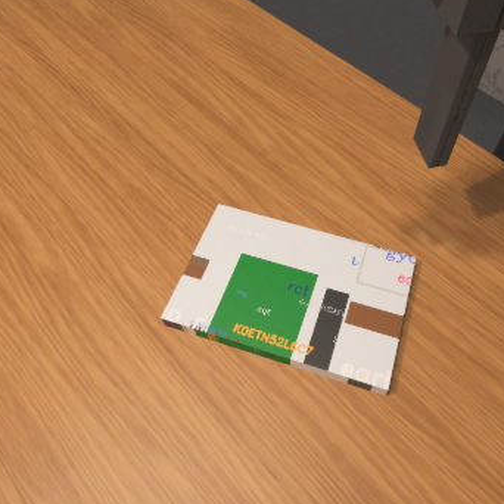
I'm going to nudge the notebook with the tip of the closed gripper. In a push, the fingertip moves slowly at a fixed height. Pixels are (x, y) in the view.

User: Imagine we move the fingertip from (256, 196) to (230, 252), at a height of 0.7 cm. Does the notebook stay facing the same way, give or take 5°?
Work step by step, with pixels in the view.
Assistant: In the view, it goes mostly down.
The center of mass is at (293, 290).
The push's line passes left of the center of mass.
Pushing down, left of the center of mass, turns it counterclockwise.
Answer: No
